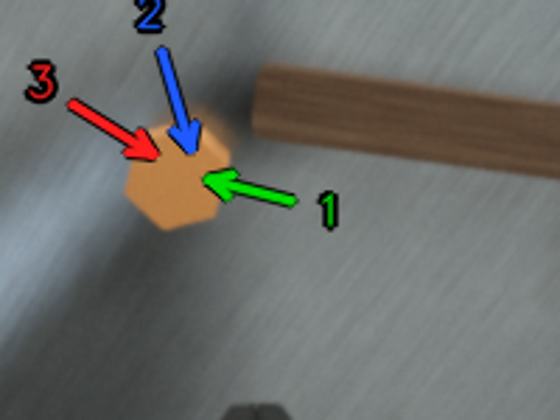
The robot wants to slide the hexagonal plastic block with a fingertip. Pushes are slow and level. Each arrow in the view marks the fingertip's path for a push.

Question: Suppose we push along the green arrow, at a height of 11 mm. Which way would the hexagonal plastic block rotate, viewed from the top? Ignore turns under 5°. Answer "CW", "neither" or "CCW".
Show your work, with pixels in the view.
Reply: The push goes from (291, 201) to (208, 179).
In the view, it goes mostly left.
The center of mass is at (179, 172).
The push's line passes through the center of mass.
Pushing left, through the center of mass, slides it with almost no turn.
Answer: neither
